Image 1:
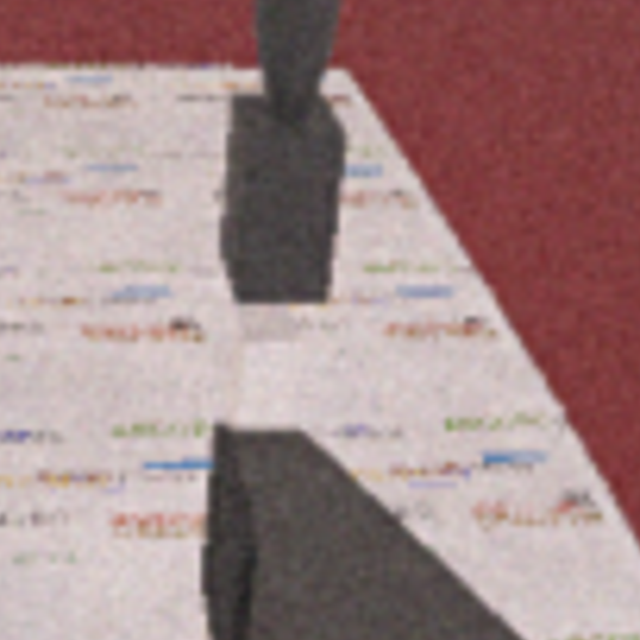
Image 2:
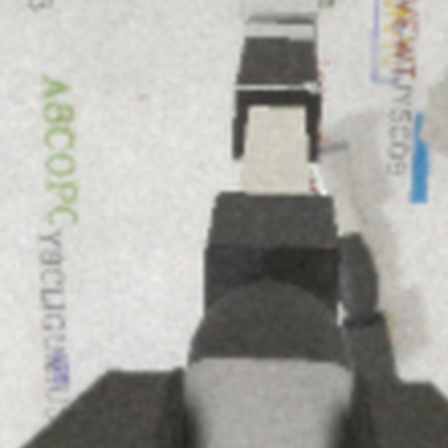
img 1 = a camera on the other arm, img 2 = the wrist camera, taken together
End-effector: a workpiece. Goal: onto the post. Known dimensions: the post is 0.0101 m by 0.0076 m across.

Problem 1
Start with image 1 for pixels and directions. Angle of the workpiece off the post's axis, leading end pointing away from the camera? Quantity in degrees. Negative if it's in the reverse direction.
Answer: 0

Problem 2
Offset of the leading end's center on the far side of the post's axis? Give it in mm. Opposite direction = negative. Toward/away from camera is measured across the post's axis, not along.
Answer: 0.0
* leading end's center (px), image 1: (272, 276)
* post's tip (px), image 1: (267, 322)
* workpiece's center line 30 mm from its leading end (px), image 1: (291, 69)
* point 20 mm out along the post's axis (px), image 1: (280, 191)
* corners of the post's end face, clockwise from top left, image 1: (235, 305), (287, 305), (300, 341), (246, 341)
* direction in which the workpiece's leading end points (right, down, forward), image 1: [0.01, 0.86, 0.50]
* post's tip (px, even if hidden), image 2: (273, 225)
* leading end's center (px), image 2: (272, 240)
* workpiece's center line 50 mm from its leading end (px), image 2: (267, 390)
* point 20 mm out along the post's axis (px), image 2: (271, 270)
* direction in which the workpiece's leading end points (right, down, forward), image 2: [0.07, -0.34, 0.94]
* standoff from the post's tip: 7.2 mm
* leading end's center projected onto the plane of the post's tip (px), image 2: (273, 225)
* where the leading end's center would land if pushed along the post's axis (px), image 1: (267, 322)
